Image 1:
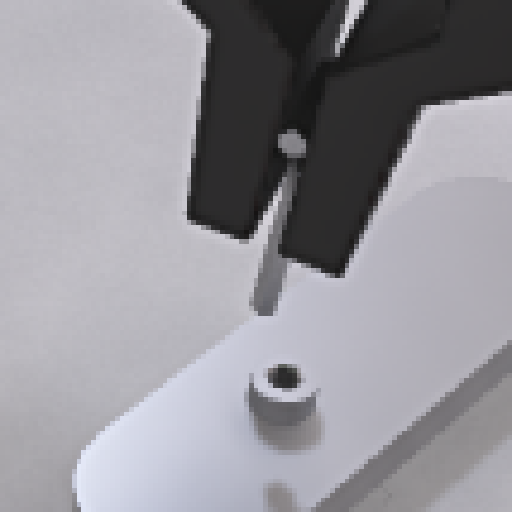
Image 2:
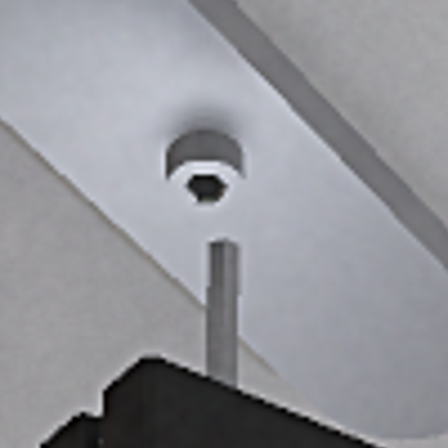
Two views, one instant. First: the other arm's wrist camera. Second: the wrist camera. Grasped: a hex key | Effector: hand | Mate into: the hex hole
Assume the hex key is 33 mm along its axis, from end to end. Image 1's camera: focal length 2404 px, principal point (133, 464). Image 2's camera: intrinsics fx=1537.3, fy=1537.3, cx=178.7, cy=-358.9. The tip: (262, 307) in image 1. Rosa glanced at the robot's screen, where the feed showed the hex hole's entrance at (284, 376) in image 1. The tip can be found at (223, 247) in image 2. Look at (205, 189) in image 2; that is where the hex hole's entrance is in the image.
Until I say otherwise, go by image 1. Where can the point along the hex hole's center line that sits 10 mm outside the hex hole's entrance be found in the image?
(295, 310)
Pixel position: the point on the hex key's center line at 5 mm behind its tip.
(272, 274)
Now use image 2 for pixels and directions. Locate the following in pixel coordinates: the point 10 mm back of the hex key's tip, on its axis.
(221, 351)
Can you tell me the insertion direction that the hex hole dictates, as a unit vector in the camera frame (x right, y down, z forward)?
[0.01, -0.48, 0.88]
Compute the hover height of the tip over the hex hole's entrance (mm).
9.4
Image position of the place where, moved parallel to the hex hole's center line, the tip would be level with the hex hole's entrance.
(221, 165)
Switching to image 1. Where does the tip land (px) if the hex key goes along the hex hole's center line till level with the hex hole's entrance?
(253, 369)
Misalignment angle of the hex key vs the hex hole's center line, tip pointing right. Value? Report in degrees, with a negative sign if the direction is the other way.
-5
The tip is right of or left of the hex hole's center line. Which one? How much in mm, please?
3.5 mm left
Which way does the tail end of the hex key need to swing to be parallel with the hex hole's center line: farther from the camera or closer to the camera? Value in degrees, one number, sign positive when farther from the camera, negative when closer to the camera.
0
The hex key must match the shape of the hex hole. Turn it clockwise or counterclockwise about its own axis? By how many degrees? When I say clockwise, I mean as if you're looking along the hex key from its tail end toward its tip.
Hard to tell from this view: probably between 38° clockwise and 2° counterclockwise. I'd look again from closer, or from another side.
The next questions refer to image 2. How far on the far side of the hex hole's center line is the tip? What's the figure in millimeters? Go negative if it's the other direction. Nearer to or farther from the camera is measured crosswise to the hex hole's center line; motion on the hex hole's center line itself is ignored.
-3.1
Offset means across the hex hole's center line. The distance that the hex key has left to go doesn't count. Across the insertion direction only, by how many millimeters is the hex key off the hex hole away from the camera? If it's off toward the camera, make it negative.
-3.1 mm
